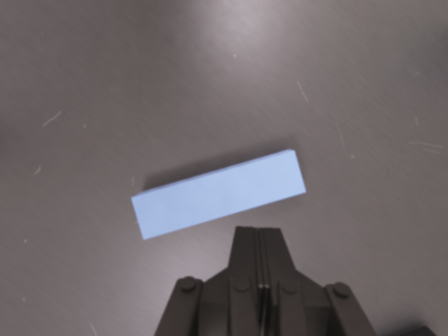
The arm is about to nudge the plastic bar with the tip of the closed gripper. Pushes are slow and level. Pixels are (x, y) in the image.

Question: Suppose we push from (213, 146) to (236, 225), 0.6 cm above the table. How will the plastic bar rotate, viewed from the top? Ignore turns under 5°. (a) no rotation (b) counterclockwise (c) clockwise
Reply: c
